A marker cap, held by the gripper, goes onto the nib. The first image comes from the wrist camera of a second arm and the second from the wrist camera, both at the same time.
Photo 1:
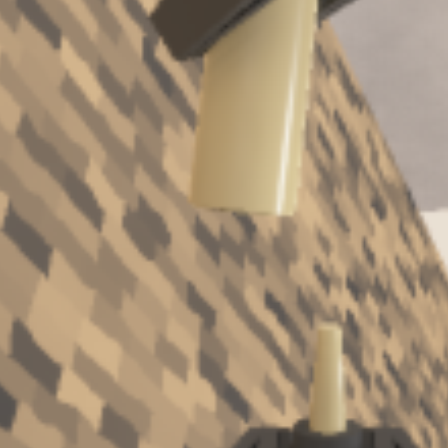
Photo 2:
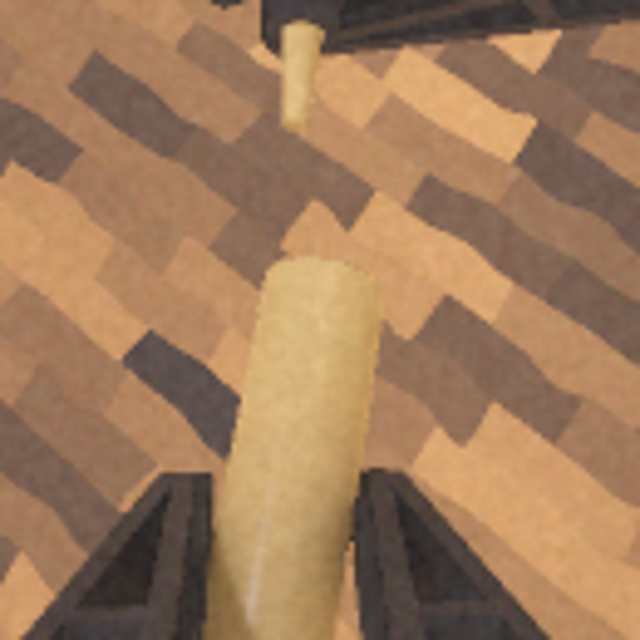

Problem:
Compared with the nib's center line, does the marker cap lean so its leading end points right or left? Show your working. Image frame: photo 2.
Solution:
Leading end at (326, 281)
30 mm back along its center line: (267, 622)
If it were straight, that would be at (304, 629)
The difference has a component of 37.3 px left
At about 11.9 px/mm, that's 37.3 / 11.9 = 3.1 mm
Its tail end leans asin(3.1 / 30) = 6° that way, so its leading end points right
Answer: Right
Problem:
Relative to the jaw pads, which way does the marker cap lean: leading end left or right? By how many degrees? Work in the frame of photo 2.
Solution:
Right, 11°
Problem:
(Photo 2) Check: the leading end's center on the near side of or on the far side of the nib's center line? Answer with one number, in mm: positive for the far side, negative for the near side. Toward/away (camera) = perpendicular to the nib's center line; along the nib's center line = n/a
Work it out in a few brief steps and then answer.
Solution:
Photo 2: leading end at (326, 281), nib at (294, 125)
Photo 1: leading end at (241, 209), nib at (329, 326)
Let g be the gap along the axis, d the offset away from photo 2's camera, and s the offset to the right in photo 2
s ≈ 4.1 mm
In photo 2 it looks 14.4 mm out along the axis: 0.9 g + 0.43 d - 0.01 s = 14.4
In photo 1 it looks -9.7 mm across the axis (right is positive): -0.86 d - 0.52 s = -9.7
Solving: g = 11.8 mm, d = 8.8 mm
Answer: 8.8
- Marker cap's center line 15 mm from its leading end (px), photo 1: (257, 69)
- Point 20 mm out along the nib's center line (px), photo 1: (333, 134)
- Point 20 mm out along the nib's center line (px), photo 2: (278, 333)
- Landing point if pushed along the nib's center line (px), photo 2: (333, 167)
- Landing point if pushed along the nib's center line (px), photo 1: (238, 321)
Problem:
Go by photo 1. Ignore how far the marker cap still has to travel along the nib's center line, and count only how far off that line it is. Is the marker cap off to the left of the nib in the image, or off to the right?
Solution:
It's off to the left.
